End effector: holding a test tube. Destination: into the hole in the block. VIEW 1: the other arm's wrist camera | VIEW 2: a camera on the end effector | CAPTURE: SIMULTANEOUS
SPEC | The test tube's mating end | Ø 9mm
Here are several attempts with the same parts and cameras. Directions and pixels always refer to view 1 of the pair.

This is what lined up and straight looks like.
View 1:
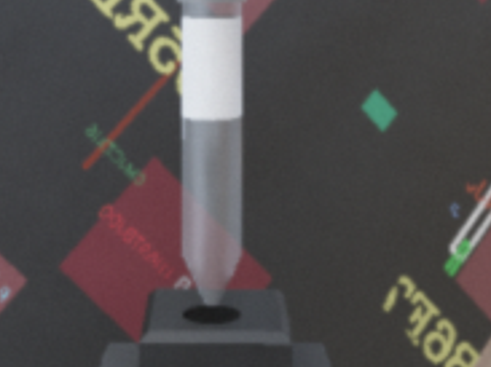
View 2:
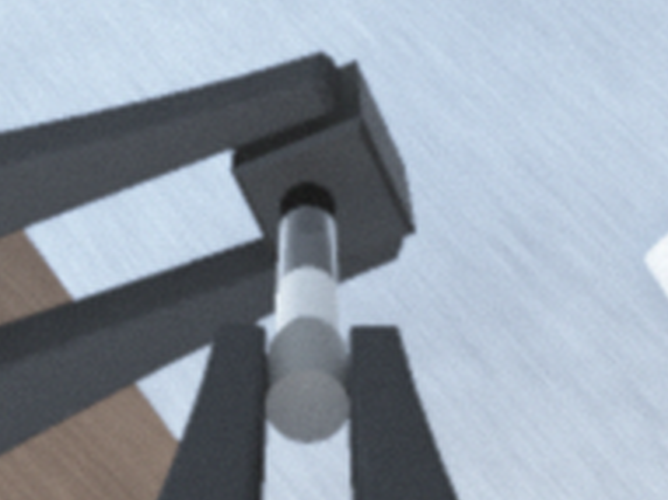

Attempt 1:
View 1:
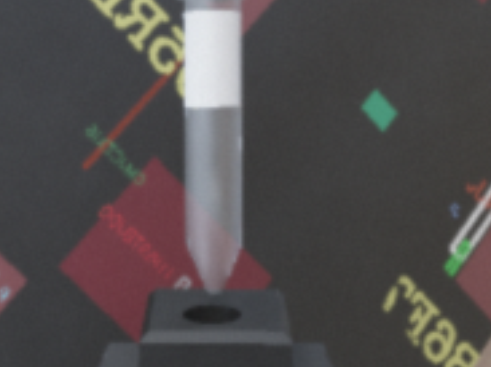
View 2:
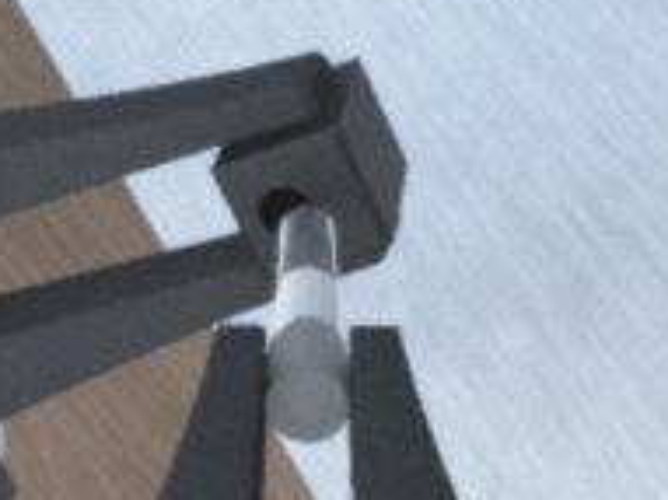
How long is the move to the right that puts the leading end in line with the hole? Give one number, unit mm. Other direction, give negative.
-0.5
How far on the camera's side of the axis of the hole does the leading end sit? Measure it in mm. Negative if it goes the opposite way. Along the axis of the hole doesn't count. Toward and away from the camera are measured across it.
-4.4
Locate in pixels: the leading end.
[214, 292]
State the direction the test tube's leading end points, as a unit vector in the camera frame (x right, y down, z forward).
[0.01, 1.00, 0.03]

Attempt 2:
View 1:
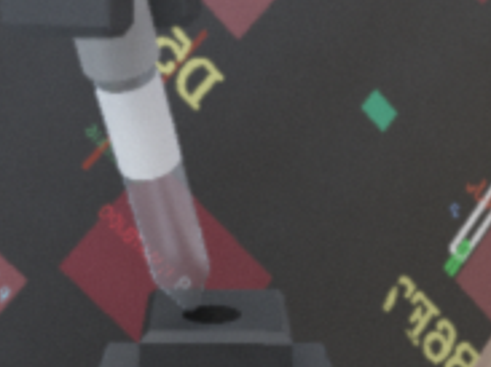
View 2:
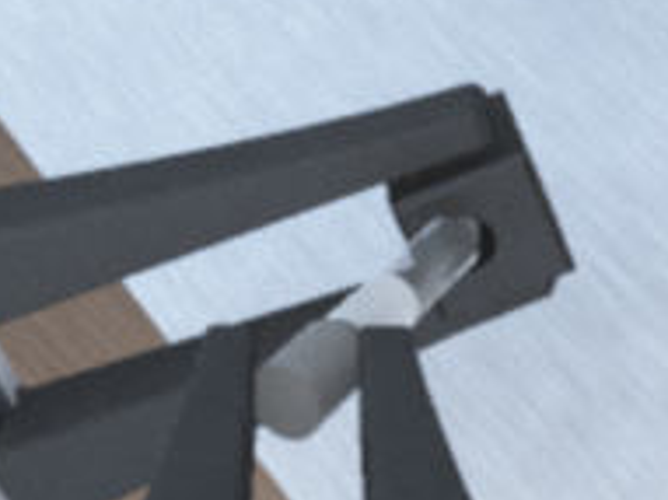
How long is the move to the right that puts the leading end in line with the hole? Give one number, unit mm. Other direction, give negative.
3.3
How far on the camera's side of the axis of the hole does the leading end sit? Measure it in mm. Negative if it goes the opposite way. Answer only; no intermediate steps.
-1.9
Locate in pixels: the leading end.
[191, 306]
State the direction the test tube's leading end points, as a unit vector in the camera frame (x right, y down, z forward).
[0.19, 0.79, 0.59]

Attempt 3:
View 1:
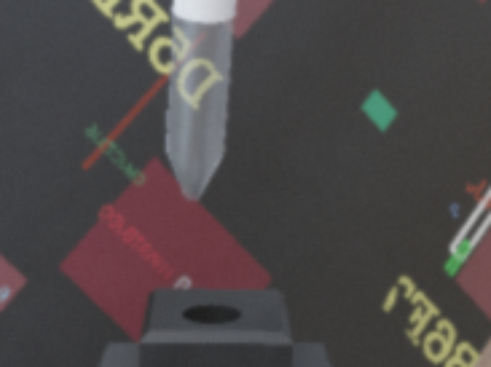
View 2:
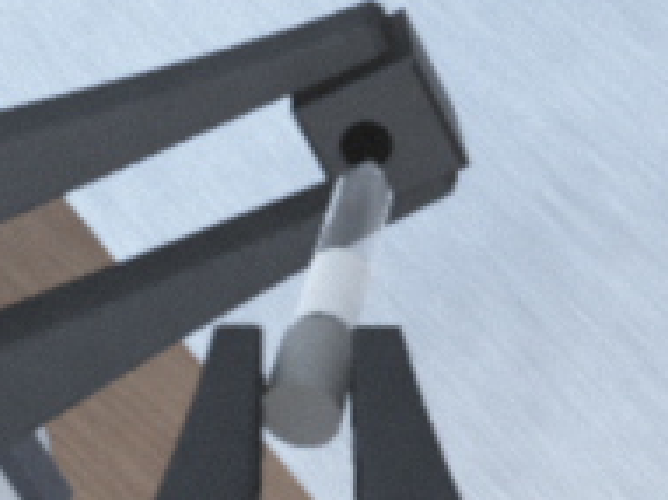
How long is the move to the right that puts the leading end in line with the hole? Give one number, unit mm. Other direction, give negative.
3.2
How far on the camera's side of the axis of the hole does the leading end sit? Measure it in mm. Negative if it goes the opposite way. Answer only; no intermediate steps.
-1.7
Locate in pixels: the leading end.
[191, 196]
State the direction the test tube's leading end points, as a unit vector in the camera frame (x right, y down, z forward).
[-0.06, 0.91, 0.41]
